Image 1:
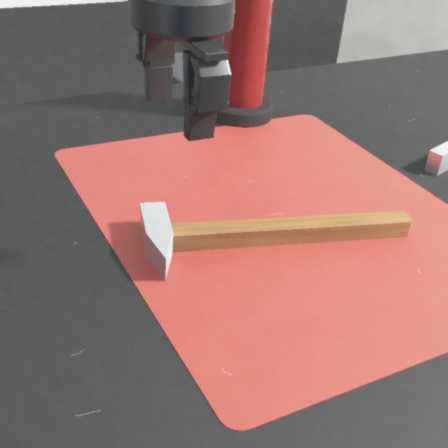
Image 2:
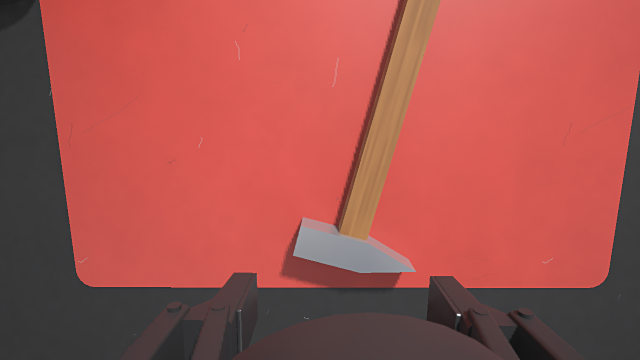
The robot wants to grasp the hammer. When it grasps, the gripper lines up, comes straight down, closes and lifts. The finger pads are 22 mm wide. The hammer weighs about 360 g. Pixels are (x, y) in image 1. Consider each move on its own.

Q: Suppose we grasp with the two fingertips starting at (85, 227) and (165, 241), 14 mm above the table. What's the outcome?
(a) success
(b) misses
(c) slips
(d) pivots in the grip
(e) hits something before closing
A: e

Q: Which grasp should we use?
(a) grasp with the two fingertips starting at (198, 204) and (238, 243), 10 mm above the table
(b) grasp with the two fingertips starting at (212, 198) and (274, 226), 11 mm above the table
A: (a)

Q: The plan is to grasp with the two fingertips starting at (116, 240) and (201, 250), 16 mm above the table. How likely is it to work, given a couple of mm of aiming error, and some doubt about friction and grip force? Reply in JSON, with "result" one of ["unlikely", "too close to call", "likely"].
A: {"result": "likely"}
